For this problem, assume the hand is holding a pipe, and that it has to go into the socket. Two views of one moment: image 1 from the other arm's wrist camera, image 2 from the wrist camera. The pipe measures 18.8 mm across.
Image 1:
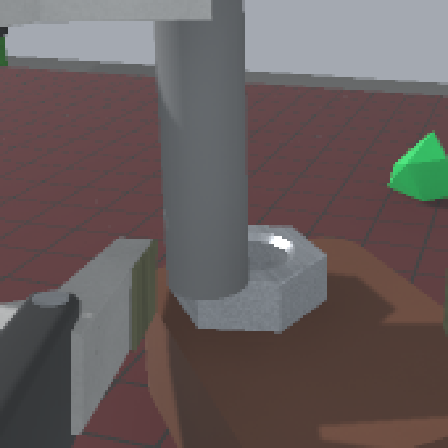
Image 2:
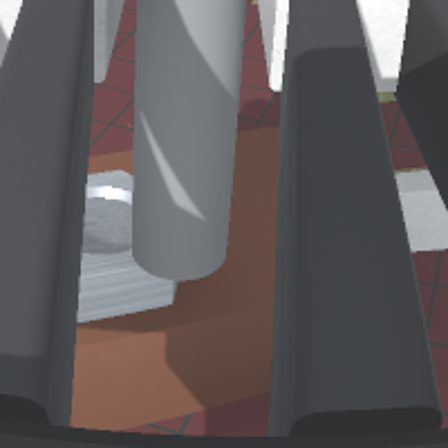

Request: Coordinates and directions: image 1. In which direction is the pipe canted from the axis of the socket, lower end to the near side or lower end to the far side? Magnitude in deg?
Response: 0°

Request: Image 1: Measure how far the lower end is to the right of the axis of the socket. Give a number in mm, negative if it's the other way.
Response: -10

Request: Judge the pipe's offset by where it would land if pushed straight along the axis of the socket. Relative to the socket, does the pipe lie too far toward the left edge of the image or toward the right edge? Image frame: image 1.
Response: It lies too far toward the left edge.

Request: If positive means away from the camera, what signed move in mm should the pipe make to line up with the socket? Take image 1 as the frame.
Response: +16 mm

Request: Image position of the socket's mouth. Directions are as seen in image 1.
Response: (248, 251)

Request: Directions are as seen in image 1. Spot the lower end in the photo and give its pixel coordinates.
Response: (208, 280)

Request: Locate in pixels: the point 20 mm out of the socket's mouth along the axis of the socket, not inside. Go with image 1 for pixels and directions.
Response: (247, 175)

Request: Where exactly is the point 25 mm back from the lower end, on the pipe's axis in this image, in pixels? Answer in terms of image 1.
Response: (204, 178)

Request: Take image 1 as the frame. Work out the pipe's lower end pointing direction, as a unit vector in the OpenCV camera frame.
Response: [0.00, 0.95, 0.32]

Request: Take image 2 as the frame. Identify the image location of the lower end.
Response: (178, 250)

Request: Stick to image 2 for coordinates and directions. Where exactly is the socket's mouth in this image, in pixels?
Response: (100, 218)

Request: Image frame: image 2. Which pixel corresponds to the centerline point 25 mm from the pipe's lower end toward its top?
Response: (184, 149)

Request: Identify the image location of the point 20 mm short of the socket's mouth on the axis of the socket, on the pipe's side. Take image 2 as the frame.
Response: (100, 141)

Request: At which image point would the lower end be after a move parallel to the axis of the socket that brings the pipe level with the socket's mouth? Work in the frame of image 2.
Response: (178, 251)

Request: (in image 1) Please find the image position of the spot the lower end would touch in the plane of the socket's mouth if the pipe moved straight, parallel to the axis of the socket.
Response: (208, 281)

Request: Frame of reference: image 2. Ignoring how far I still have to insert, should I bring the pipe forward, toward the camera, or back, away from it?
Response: I should bring it back.

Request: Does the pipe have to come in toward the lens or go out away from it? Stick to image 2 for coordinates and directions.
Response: out

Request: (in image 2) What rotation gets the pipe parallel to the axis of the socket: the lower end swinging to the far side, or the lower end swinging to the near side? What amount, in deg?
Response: 0°

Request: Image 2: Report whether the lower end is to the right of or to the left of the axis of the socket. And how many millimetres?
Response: 16 mm right

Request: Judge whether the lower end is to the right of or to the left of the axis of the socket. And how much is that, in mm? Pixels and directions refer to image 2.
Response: 16 mm right
